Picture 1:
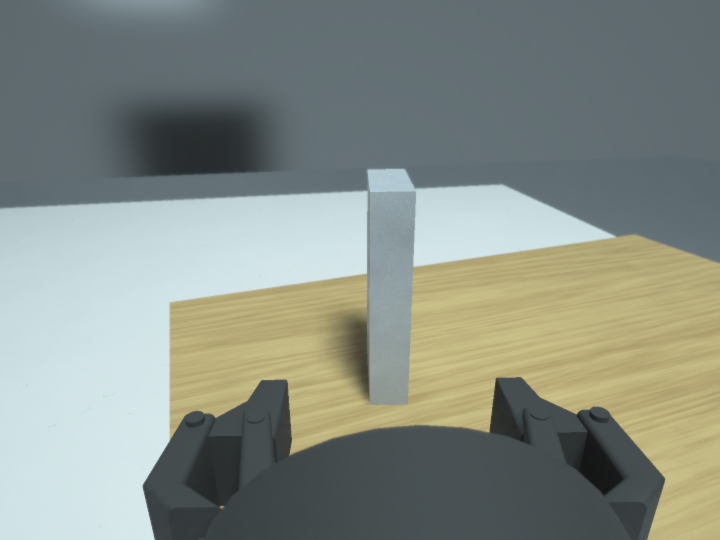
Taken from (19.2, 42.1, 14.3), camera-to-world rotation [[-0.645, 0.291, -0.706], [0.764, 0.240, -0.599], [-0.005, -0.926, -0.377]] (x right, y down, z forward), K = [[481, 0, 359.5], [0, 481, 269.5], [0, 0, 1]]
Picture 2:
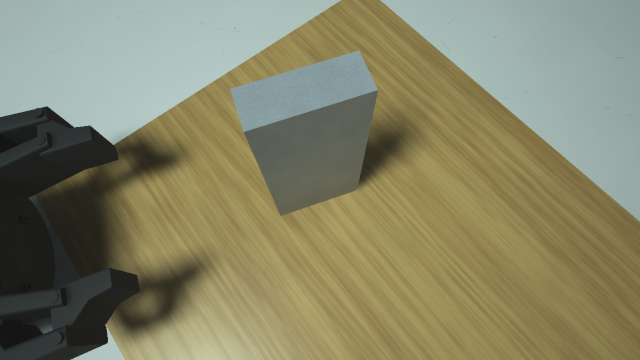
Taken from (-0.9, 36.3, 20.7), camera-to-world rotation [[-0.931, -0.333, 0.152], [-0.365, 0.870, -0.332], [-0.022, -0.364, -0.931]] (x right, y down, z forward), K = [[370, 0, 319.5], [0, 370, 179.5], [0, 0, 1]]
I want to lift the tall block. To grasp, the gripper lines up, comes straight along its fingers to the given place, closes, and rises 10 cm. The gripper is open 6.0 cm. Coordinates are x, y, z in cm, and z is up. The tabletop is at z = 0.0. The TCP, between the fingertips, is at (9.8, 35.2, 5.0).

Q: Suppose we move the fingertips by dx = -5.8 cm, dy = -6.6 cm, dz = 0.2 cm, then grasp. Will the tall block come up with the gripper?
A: Yes.

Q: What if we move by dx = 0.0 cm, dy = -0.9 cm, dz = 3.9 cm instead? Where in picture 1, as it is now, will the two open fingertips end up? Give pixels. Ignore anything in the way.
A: (260, 282) and (476, 280)

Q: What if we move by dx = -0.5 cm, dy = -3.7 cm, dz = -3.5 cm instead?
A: (239, 439) and (398, 438)

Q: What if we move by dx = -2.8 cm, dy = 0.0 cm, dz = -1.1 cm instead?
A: (353, 396) and (525, 394)

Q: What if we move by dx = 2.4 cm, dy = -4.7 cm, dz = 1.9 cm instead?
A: (123, 337) and (320, 335)

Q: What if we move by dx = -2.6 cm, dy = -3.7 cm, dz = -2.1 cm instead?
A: (280, 382) and (431, 381)
